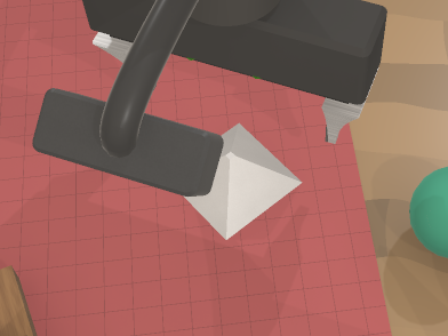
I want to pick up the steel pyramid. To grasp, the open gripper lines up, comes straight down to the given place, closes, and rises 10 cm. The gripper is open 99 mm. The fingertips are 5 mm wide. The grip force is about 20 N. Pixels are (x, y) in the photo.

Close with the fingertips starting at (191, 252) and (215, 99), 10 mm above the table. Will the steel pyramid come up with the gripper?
No.
